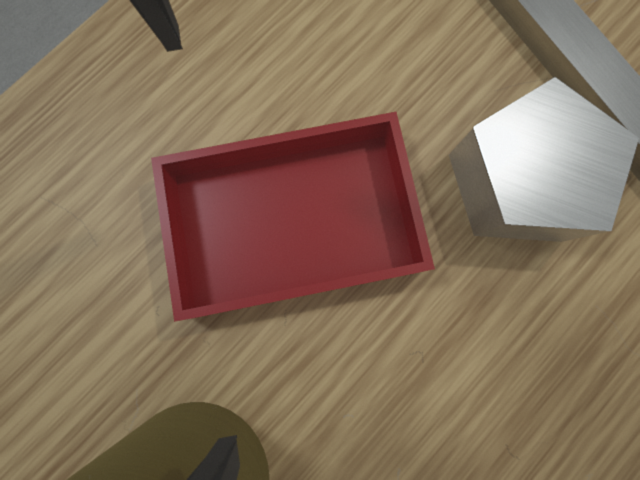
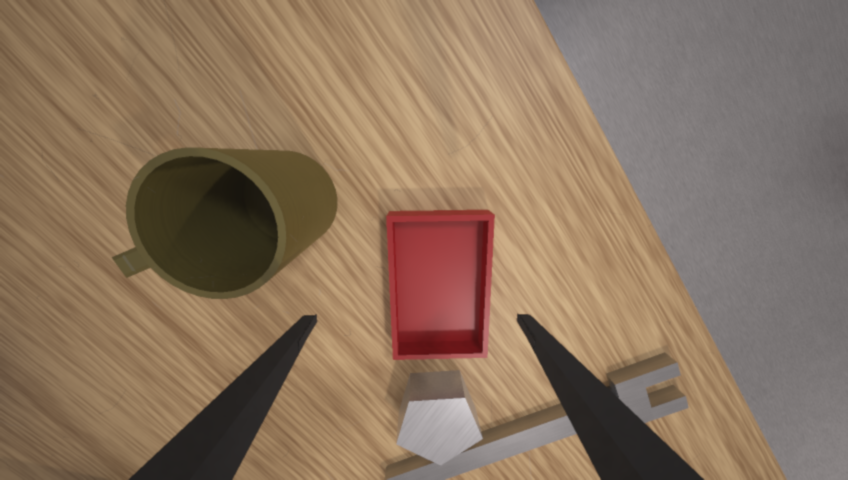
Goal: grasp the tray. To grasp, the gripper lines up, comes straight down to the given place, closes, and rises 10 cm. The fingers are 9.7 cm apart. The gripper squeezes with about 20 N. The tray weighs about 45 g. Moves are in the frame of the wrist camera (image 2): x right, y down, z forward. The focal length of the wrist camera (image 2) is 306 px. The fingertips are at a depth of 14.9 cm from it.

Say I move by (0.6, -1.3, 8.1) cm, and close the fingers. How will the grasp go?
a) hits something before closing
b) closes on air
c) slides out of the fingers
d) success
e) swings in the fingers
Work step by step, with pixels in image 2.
Open fingertips: (362, 273) and (491, 273)
Their height above the table: 0.9 cm
Way in: clear.
The fingers overlap it by 1.1 cm from their tips.
Width at the pads: 7.3 cm
Once gripped, the pads press on it head-on.
Weight: about 45 g
Center of mass: (439, 284), 1.1 cm horizontally from the middle of where it's gripped
The pads can hold that.
Answer: d
